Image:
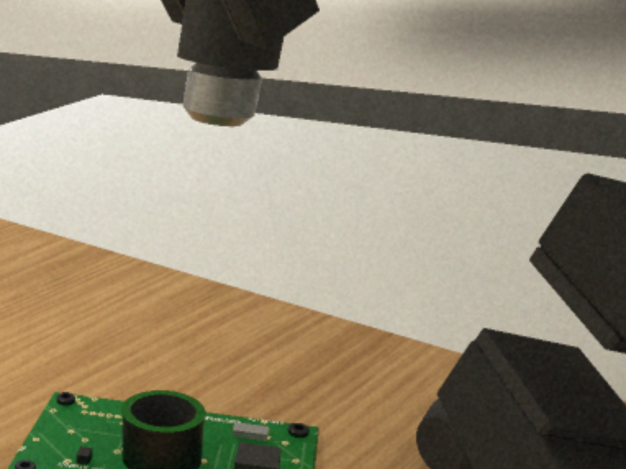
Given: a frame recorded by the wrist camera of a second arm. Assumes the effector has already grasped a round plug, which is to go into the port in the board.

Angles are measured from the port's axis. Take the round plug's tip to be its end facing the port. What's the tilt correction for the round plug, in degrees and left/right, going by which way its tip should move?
7° right

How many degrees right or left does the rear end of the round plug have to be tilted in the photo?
7° left.

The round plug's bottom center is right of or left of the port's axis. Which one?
right

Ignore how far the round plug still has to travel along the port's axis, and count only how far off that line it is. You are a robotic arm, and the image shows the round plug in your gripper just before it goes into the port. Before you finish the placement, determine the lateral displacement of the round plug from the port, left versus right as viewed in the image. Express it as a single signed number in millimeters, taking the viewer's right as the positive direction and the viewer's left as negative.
+10 mm

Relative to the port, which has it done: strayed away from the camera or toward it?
away

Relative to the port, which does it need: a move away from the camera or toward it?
toward

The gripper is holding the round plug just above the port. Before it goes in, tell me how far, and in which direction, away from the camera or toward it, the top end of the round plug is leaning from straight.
3 degrees, away from the camera

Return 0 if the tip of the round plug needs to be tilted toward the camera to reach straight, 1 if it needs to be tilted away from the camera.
1

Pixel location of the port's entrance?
x=163, y=410

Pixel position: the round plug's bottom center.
x=216, y=121

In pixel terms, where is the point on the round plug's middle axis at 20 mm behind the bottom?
x=231, y=35

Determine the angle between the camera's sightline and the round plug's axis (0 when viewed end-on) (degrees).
81 degrees

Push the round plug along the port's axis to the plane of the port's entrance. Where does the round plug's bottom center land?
x=201, y=399

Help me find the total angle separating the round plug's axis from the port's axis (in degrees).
8 degrees
